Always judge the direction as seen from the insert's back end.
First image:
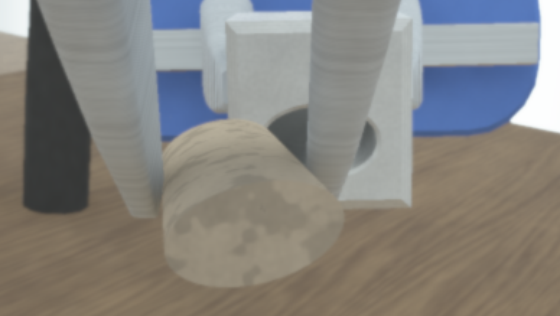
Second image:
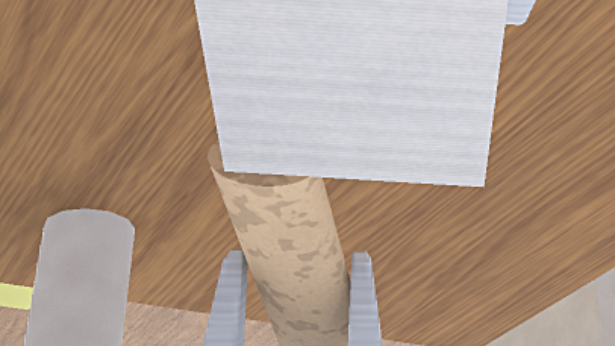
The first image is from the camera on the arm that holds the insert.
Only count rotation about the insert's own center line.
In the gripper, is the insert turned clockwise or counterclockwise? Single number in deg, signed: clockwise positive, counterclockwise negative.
-15
